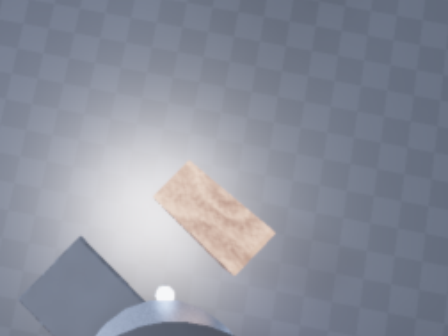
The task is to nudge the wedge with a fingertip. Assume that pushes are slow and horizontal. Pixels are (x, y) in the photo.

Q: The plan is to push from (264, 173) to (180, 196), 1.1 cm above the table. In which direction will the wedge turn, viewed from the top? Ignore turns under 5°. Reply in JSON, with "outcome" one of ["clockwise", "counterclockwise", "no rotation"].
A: {"outcome": "counterclockwise"}
